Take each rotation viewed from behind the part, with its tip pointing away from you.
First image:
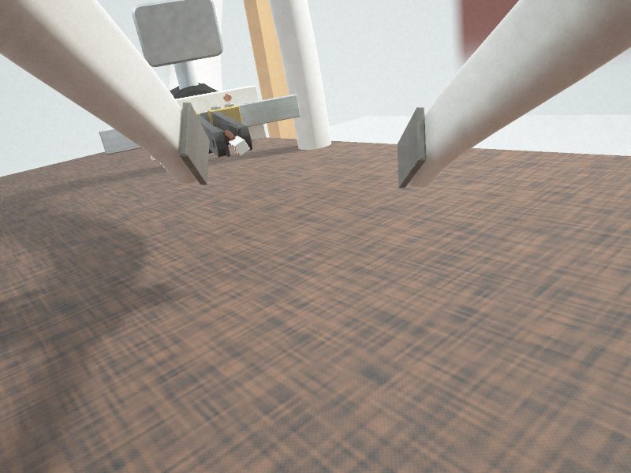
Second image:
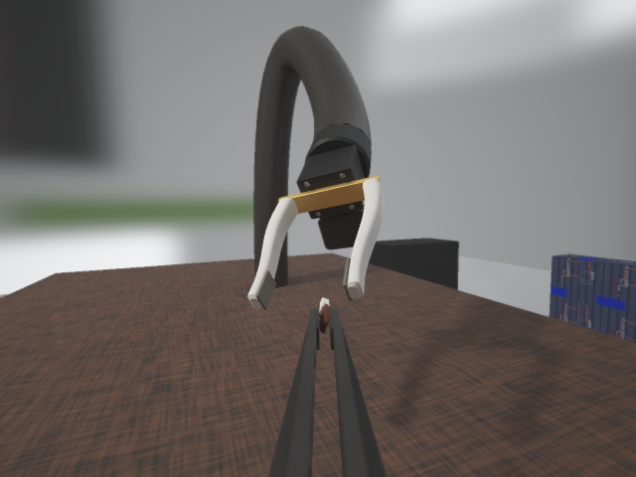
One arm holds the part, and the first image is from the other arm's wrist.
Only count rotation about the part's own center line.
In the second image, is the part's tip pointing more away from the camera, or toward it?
away
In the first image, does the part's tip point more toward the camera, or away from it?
toward
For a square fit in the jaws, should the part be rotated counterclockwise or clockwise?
counterclockwise
